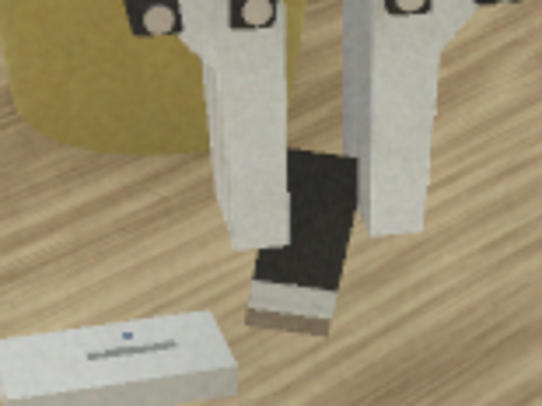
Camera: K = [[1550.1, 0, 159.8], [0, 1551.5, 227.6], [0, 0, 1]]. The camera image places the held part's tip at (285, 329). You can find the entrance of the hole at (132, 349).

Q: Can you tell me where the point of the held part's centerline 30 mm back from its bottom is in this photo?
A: (315, 189)
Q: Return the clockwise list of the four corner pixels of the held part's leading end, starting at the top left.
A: (244, 322), (327, 333), (327, 337), (244, 325)
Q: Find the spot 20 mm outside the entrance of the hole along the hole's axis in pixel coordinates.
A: (130, 254)
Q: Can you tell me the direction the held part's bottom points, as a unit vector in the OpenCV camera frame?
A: [-0.12, 0.84, 0.53]
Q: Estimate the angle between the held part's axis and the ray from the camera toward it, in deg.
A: 55°
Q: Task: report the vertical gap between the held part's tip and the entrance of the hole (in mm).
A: 1.6 mm
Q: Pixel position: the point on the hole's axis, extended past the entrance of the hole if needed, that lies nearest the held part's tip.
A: (132, 342)
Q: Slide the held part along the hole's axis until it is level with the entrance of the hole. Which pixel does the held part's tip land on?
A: (285, 337)
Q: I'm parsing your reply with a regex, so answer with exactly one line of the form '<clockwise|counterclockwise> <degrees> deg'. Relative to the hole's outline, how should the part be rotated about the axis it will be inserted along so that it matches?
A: counterclockwise 17 deg
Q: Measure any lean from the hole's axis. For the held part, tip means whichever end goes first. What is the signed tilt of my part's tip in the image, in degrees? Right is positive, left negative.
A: -8°
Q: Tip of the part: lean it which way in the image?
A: Right
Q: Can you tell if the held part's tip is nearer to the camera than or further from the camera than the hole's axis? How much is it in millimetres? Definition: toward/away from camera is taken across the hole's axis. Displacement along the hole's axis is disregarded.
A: Further, 4.2 mm
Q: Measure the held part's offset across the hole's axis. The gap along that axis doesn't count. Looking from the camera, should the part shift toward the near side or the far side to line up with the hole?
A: Near side
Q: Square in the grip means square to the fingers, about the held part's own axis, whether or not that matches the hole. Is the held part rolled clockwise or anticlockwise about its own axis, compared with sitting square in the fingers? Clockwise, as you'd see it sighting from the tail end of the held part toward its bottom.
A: Clockwise
